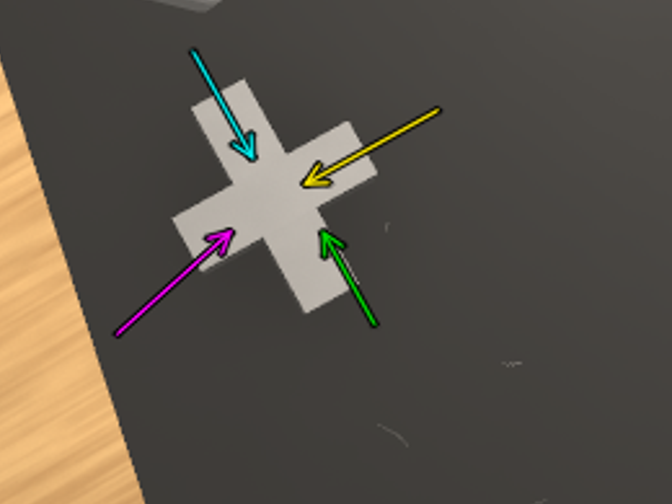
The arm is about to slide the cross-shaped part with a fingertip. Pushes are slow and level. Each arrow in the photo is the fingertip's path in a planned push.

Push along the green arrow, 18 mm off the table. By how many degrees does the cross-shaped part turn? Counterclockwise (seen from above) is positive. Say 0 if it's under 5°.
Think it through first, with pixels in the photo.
The push goes from (374, 324) to (323, 233).
In the photo, it goes mostly up.
The center of mass is at (274, 199).
The push's line passes right of the center of mass.
Pushing up, right of the center of mass, turns it counterclockwise.
Answer: 13
